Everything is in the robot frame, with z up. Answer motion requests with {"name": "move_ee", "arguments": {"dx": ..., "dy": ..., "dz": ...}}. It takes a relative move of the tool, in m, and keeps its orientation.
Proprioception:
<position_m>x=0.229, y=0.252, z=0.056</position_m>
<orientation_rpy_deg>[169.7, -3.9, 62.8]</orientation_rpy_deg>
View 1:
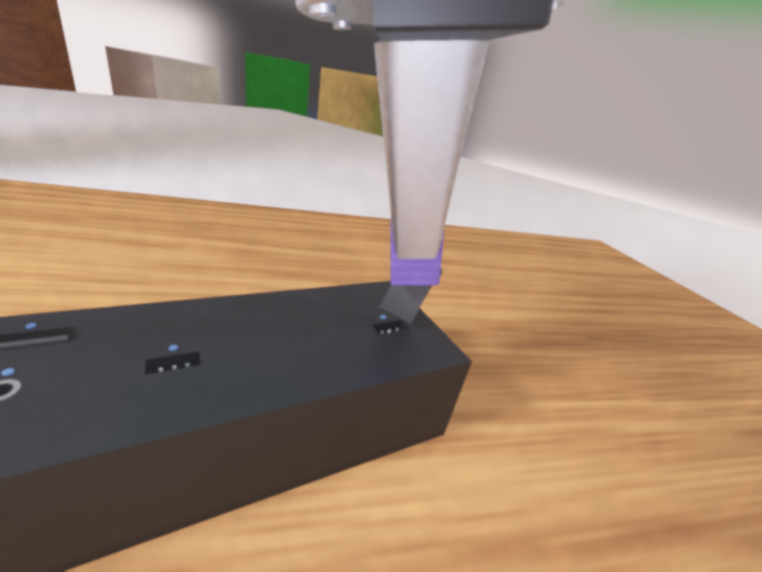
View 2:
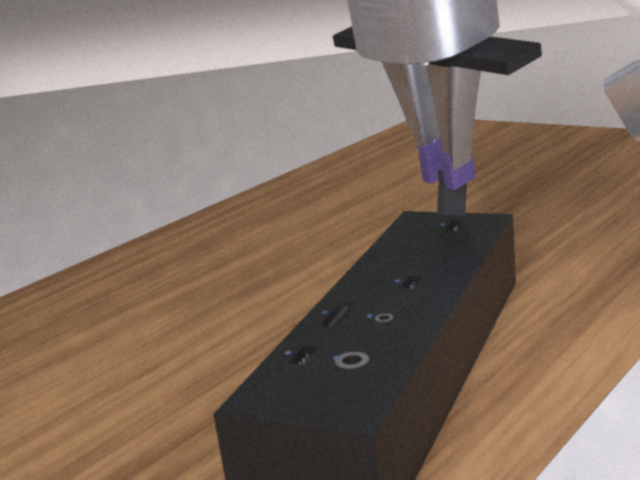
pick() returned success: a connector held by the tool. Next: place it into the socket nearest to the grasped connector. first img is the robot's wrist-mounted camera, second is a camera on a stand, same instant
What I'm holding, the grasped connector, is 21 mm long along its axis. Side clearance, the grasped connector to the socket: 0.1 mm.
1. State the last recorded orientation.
[169.7, -3.9, 62.8]
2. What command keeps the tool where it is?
{"name": "move_ee", "arguments": {"dx": 0.000, "dy": 0.000, "dz": 0.000}}
